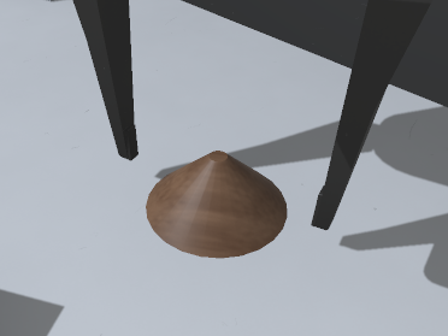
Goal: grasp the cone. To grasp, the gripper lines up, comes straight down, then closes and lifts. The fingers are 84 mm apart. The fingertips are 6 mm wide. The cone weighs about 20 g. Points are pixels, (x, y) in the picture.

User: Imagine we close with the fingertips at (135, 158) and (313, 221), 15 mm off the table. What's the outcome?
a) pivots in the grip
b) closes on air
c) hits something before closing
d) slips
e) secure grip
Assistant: d
